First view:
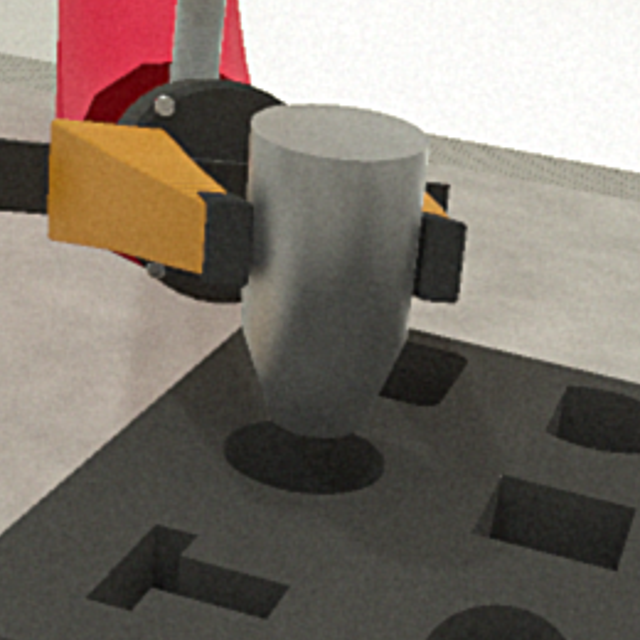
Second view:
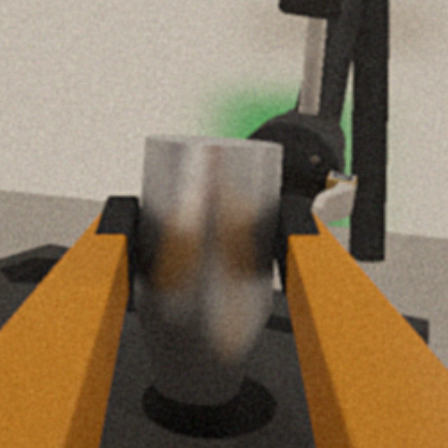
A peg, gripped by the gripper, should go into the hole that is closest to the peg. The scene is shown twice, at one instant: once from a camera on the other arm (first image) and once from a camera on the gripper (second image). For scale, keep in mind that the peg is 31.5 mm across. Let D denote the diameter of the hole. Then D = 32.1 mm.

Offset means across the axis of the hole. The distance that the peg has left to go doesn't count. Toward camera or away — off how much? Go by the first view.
5.9 mm away from the camera.
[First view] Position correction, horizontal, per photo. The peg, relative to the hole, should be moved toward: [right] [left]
Left
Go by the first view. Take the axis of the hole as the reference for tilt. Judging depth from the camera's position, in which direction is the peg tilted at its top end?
Toward the camera's position
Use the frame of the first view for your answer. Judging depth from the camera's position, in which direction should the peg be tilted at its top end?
Away from the camera's position
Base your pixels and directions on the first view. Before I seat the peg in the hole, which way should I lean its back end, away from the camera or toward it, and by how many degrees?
Away from the camera, by 3 degrees.
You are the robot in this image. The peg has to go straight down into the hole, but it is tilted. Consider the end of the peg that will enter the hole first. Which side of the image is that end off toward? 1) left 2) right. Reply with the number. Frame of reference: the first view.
2
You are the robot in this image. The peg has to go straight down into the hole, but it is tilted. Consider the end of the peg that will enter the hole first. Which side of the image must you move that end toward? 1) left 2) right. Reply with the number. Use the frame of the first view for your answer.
1
